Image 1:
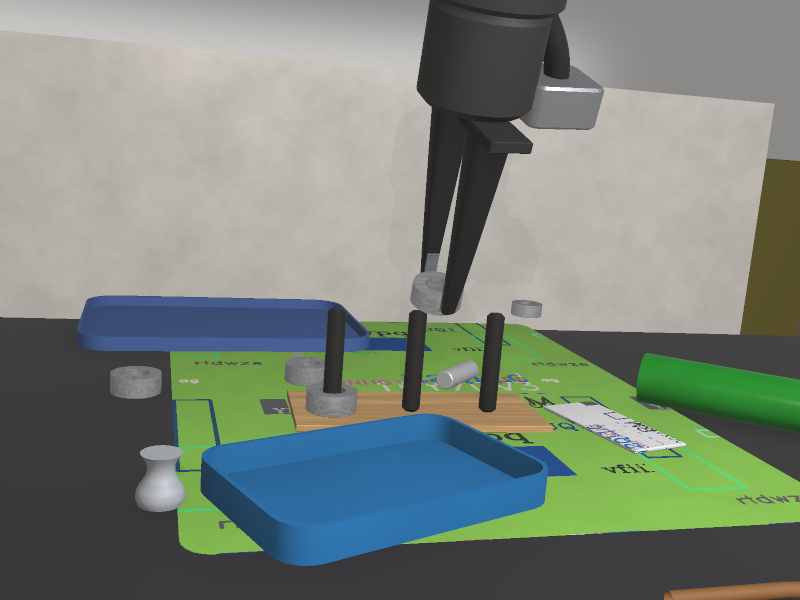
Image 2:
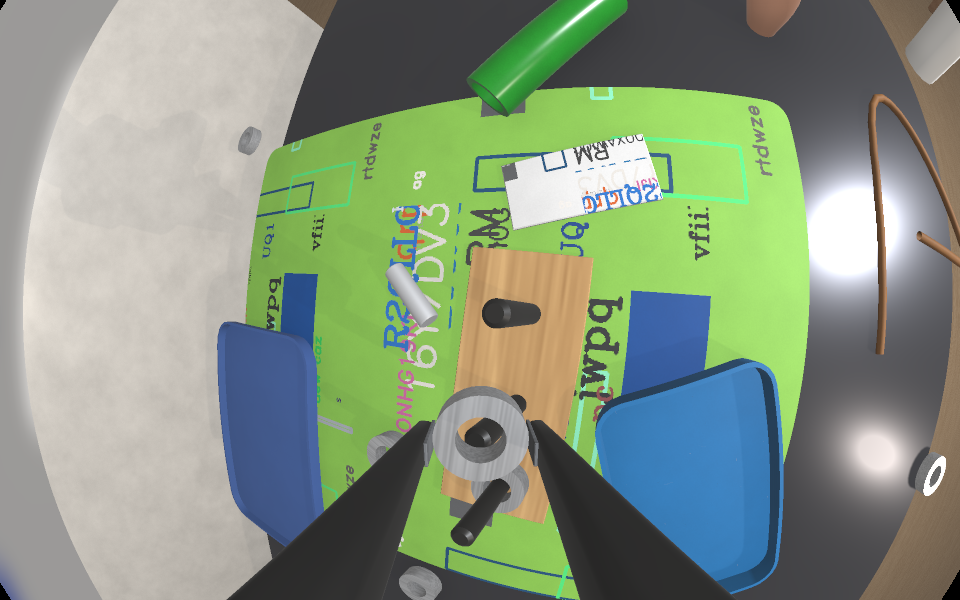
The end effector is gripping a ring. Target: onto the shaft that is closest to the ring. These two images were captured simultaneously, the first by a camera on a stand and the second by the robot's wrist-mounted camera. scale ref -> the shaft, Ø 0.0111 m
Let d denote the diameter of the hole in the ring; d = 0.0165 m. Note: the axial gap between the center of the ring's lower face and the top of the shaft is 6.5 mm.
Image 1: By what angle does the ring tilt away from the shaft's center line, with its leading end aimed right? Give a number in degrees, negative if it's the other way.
-4.8
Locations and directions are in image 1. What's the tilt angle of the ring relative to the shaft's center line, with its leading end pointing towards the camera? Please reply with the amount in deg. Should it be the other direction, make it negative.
-20.3
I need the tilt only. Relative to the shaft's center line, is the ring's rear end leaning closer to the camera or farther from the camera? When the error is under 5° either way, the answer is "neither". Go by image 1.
Closer
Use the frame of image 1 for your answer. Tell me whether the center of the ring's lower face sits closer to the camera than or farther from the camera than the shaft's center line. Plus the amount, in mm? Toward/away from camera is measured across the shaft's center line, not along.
0.7 mm closer
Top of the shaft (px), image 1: (418, 311)
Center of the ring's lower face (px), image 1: (435, 302)
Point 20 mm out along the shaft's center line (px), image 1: (421, 278)
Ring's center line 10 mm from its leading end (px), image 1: (438, 287)
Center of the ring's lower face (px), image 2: (480, 426)
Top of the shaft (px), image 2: (475, 442)
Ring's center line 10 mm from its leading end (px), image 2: (480, 437)
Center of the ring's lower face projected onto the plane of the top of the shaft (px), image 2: (486, 421)
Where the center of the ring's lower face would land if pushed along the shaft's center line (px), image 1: (434, 312)
